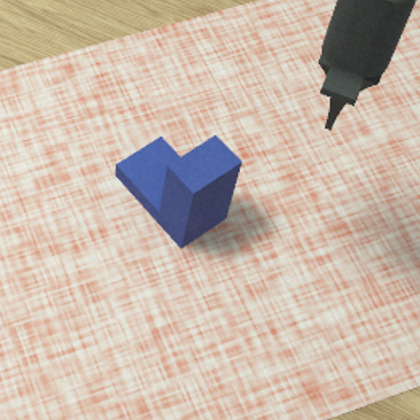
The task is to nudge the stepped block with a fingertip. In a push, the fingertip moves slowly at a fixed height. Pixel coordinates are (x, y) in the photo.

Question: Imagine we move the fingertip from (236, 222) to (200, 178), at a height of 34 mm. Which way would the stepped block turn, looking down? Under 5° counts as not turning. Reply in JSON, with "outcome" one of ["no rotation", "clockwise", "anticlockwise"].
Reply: {"outcome": "anticlockwise"}
